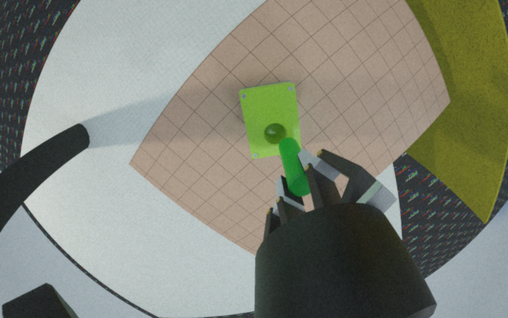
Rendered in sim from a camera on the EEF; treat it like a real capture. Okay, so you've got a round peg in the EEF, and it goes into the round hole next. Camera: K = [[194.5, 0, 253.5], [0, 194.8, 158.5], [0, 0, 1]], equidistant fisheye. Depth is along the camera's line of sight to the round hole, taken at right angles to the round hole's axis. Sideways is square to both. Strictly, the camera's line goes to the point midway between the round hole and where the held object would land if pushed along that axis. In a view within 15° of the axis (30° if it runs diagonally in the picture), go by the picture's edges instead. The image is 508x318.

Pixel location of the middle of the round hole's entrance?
[275, 134]
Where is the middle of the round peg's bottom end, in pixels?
[288, 146]
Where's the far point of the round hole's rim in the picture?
[278, 144]
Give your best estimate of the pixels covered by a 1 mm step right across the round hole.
0.8
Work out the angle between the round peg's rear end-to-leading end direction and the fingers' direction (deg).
0
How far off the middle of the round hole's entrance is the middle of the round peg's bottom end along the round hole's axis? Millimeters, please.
Unclear at this size: probably 12 to 39 mm. A closer look would settle it.
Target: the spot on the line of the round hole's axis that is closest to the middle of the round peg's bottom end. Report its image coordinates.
[276, 139]
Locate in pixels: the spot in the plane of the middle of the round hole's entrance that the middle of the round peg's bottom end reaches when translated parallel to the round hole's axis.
[286, 140]
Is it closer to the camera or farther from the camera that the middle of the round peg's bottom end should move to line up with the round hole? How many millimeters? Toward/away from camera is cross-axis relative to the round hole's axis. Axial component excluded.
13.1 mm closer
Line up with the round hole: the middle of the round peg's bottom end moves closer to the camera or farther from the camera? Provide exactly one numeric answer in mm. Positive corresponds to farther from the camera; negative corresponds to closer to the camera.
-13.1
